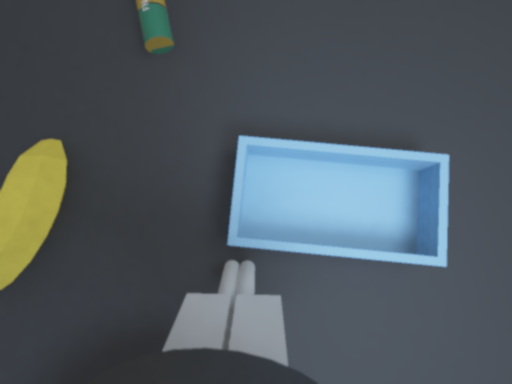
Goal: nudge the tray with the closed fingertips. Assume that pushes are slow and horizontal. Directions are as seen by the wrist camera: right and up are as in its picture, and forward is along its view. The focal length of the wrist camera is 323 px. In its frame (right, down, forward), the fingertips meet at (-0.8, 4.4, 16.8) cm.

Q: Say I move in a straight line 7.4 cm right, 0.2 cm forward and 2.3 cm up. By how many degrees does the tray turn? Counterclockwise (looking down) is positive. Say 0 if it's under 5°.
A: 13

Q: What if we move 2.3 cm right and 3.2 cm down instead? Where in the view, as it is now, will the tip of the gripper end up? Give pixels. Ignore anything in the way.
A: (284, 337)

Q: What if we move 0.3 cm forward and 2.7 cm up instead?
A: (240, 222)

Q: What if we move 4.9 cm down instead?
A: (239, 369)

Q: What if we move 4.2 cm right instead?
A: (321, 275)
